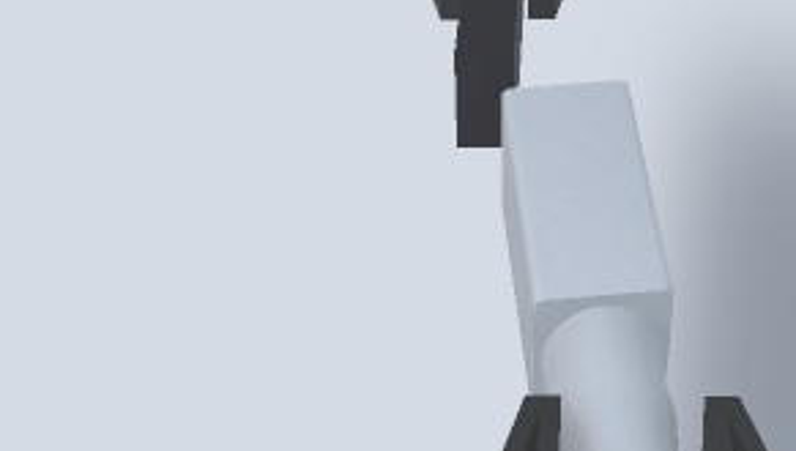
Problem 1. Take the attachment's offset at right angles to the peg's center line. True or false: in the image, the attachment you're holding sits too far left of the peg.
False
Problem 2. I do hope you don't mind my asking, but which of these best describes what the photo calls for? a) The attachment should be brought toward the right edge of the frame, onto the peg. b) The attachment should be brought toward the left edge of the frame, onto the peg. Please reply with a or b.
b
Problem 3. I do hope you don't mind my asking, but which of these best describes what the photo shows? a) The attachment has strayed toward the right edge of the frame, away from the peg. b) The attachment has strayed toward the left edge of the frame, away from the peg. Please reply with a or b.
a
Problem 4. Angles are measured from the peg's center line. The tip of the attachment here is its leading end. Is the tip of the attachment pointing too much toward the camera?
Yes
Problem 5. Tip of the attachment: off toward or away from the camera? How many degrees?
Toward, 13°
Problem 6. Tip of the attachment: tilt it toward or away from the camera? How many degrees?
Away, 13°
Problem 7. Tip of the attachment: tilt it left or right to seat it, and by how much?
Right by 9°
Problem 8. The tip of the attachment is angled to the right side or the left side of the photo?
It is angled to the left side.
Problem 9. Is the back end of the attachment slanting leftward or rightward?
It slants rightward.
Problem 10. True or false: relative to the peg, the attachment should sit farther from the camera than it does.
False
